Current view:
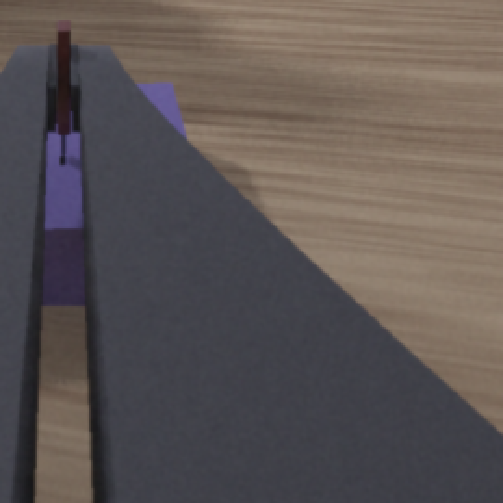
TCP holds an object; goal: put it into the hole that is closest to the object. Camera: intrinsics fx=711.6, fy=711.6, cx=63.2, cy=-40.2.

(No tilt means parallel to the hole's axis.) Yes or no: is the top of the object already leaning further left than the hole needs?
no

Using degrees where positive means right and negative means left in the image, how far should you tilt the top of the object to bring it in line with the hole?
-2.5°

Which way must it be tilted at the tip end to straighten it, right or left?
right

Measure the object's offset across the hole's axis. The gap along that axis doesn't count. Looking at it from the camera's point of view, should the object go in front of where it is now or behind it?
front
